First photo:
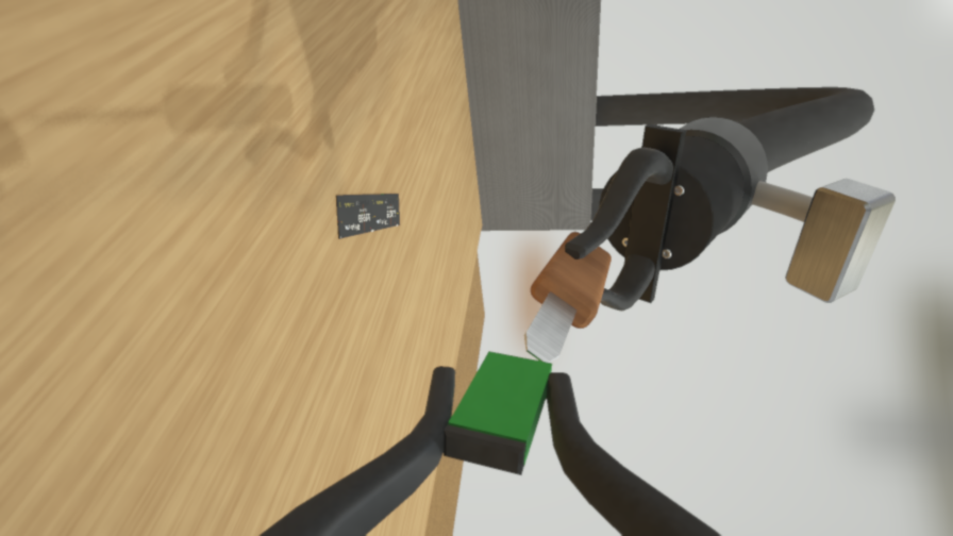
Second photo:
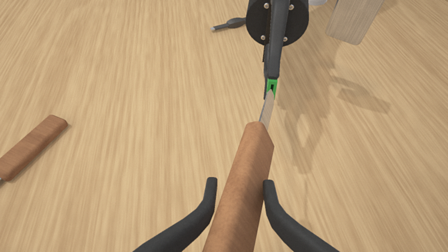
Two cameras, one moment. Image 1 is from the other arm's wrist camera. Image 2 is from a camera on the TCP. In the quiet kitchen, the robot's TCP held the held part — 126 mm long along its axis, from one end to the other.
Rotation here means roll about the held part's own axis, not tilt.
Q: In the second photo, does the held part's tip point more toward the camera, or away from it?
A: away
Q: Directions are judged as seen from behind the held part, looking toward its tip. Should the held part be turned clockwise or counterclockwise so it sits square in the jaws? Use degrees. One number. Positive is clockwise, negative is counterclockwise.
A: +28
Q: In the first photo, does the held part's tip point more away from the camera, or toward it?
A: toward
